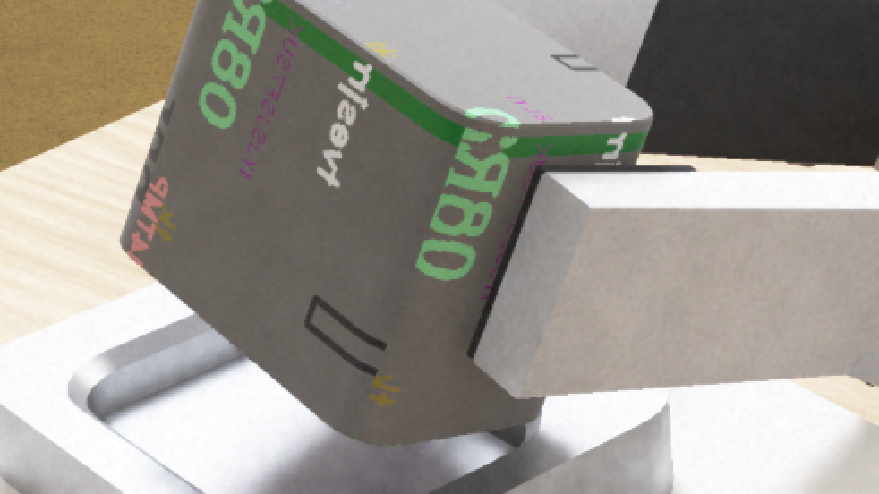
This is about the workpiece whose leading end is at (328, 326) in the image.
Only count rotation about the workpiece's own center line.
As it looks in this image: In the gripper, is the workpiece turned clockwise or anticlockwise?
anticlockwise

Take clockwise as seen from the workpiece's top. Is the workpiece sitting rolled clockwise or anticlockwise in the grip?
anticlockwise

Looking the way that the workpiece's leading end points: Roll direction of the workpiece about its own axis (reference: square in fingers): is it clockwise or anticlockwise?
anticlockwise

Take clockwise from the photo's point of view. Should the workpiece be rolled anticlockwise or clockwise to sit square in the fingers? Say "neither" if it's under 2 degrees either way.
clockwise
